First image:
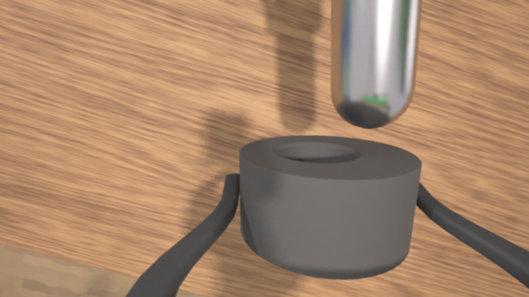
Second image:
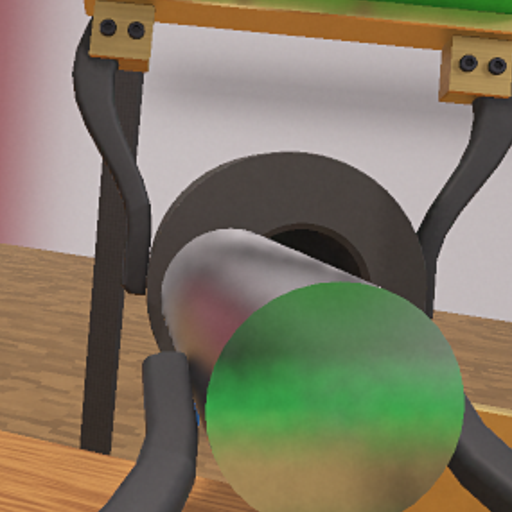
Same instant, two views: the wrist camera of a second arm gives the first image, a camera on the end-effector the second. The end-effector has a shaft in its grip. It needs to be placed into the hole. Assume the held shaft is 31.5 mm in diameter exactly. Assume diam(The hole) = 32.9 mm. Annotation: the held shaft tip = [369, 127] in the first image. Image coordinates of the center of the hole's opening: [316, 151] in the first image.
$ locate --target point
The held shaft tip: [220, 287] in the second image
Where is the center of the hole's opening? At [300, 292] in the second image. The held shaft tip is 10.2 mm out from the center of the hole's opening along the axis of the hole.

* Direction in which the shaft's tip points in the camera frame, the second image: [-0.02, -0.14, 0.99]

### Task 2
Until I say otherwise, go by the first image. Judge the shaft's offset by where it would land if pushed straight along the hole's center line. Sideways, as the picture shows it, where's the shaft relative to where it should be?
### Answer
Too far right

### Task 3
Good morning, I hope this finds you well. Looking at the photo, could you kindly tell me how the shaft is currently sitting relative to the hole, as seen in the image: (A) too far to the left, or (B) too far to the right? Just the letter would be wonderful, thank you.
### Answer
B
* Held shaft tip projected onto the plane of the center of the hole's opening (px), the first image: [366, 151]
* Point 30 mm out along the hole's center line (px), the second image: [322, 312]
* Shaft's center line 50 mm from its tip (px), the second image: [254, 324]
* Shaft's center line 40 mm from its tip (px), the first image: [373, 23]

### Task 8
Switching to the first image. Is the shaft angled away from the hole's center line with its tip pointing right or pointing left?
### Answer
Right

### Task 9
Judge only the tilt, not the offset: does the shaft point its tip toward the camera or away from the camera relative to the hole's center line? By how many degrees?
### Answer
Away, 1°
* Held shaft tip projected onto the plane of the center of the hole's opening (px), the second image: [218, 282]
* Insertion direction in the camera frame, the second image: [0.04, -0.14, 0.99]
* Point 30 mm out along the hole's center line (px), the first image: [319, 77]

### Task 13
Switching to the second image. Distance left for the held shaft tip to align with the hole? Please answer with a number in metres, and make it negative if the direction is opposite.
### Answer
-0.021

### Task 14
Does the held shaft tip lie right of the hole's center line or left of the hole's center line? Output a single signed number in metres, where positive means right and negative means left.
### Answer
-0.021

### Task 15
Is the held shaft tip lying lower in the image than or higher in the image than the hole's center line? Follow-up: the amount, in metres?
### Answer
Higher, 0.003 m

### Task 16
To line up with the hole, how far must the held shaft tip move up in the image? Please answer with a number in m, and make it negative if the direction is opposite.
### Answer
-0.003
